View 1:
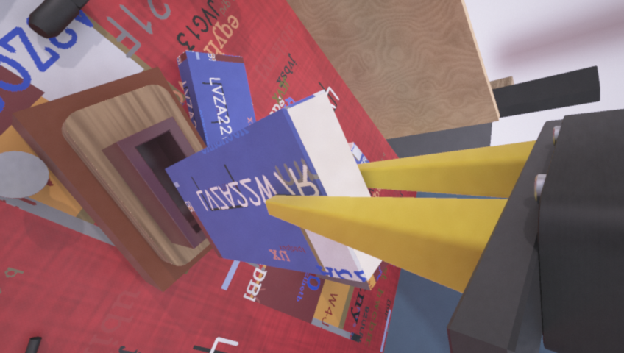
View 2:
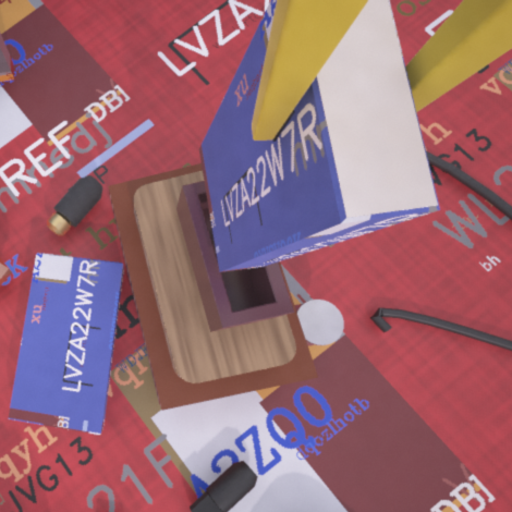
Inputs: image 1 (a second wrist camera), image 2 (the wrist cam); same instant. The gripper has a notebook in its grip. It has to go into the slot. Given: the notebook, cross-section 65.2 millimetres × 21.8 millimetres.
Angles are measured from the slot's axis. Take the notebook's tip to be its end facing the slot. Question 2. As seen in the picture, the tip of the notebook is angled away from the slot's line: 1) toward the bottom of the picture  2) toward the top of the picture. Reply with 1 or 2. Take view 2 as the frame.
2
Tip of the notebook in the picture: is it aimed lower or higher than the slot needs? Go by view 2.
higher
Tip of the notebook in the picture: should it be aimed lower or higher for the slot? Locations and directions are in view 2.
lower
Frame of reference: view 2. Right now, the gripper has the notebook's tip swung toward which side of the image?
Left
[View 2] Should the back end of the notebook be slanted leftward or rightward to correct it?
It should be slanted leftward.
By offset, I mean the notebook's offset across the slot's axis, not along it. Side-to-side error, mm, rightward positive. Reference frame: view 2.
-4.1 mm
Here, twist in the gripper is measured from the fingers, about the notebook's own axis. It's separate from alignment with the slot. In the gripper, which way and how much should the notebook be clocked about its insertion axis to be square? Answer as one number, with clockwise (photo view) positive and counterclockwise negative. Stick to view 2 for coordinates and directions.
7°
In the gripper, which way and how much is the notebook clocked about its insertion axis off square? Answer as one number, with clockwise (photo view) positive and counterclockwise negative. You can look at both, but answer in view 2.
-7°
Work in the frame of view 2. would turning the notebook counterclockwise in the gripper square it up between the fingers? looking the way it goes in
no
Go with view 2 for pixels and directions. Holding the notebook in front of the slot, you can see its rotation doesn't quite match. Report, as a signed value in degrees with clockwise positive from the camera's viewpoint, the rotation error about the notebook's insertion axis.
+5 degrees
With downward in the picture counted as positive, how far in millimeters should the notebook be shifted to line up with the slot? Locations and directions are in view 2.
+17.9 mm
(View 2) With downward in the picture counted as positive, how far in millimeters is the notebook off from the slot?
-17.9 mm
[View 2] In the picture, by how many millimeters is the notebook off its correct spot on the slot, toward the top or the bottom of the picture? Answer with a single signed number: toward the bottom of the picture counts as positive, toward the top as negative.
-17.9 mm
